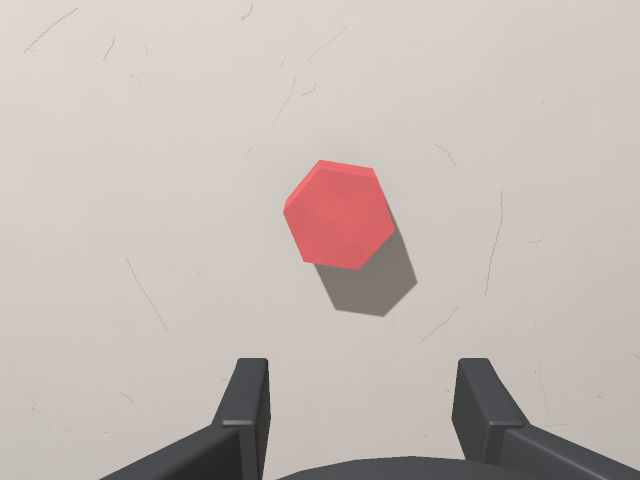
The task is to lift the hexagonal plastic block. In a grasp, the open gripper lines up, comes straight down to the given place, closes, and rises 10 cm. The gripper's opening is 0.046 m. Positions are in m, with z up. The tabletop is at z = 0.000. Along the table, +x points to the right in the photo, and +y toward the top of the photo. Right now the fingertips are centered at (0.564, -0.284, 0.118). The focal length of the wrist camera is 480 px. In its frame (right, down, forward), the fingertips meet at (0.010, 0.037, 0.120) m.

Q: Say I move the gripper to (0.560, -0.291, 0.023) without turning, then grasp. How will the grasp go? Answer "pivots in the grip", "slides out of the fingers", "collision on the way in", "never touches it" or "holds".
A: never touches it

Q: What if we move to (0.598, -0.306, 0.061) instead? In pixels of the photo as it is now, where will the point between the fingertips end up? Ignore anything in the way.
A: (438, 341)
